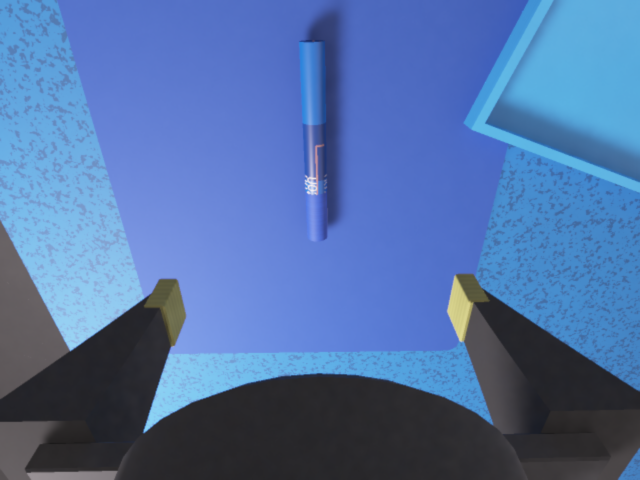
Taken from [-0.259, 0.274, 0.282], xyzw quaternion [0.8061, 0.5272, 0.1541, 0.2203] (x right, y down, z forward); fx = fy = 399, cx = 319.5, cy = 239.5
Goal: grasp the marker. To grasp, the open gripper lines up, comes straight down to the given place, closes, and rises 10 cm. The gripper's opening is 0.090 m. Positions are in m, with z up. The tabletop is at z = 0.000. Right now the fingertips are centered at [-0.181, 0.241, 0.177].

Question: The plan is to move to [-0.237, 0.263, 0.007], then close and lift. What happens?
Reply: It's held firmly, and lifts cleanly.
